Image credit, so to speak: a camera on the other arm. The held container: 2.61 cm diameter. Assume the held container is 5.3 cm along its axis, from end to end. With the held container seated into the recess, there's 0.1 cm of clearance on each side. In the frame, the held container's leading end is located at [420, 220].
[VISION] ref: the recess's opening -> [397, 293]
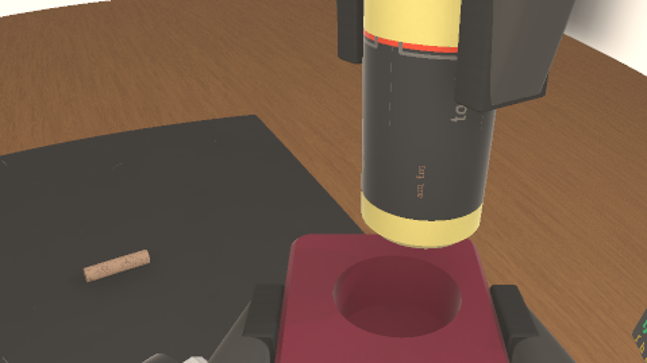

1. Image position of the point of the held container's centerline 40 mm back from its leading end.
[433, 43]
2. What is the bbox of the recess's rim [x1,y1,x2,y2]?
[333, 255, 461, 337]
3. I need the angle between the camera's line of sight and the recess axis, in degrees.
51 degrees
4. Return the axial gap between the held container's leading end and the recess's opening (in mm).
11.9 mm
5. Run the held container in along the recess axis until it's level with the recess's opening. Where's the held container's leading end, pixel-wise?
[416, 263]
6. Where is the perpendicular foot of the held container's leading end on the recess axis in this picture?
[400, 248]
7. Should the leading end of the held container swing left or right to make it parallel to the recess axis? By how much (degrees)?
0 degrees
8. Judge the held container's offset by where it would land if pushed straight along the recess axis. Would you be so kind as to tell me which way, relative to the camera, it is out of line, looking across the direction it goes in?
Away from the camera
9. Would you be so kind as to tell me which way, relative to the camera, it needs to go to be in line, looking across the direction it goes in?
Toward the camera
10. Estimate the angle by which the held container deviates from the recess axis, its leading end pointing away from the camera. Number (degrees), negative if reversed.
0
